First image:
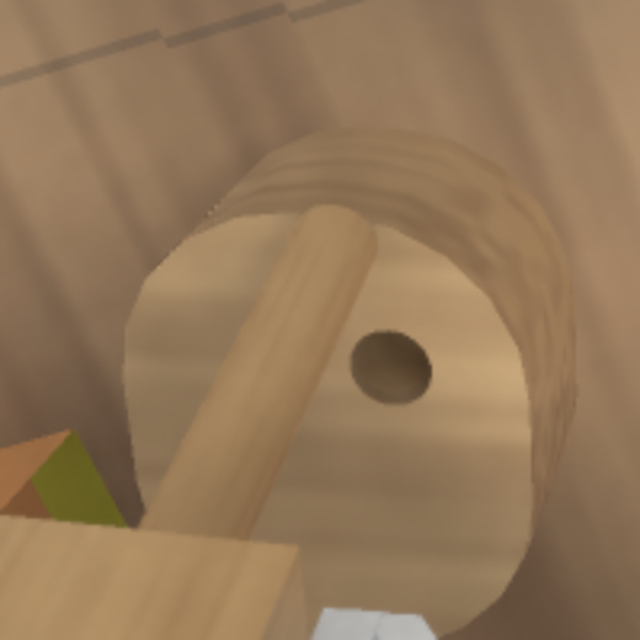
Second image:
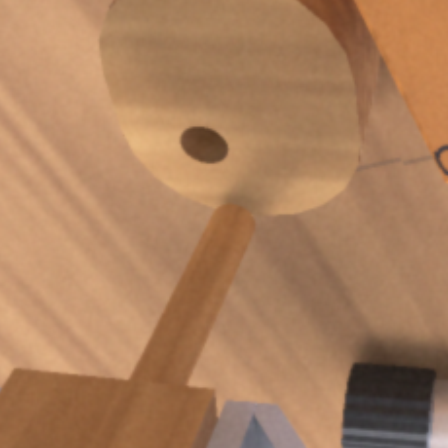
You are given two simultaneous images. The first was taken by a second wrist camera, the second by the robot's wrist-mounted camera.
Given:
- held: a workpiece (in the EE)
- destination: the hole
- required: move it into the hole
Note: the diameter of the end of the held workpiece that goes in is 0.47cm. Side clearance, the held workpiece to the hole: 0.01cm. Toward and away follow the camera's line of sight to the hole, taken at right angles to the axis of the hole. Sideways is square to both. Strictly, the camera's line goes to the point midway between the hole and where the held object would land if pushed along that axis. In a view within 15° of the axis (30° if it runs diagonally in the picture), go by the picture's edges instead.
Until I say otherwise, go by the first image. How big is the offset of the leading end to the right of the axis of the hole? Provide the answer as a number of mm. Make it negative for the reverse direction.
-1.6

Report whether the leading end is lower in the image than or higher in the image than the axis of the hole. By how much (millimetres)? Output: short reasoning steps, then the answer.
Leading end at (338, 236), hole at (390, 368)
Gap along the axis ≈ 1.7 mm
Pushed straight in, it lands at (346, 225)
Its miss has a component of 142.9 px toward the top of the picture
Scale that way ≈ 15.89 px/mm
Offset = 142.9 / 15.89 = 9.0 mm
Final answer: 9.0 mm higher

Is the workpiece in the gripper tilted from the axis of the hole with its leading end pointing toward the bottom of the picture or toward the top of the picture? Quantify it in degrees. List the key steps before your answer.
Leading end at (338, 236)
30 mm back along its center line: (166, 590)
If it were straight, that would be at (145, 484)
The difference has a component of 114.6 px toward the bottom of the picture
At about 20.06 px/mm, that's 114.6 / 20.06 = 5.7 mm
Its back end leans asin(5.7 / 30) = 11° that way, so its leading end points toward the top of the picture
Final answer: 11° up
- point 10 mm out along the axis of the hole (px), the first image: (344, 444)
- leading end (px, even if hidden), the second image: (234, 220)
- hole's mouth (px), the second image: (204, 145)
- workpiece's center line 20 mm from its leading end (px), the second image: (180, 336)
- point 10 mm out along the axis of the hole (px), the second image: (179, 212)
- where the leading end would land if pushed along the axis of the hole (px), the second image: (238, 209)
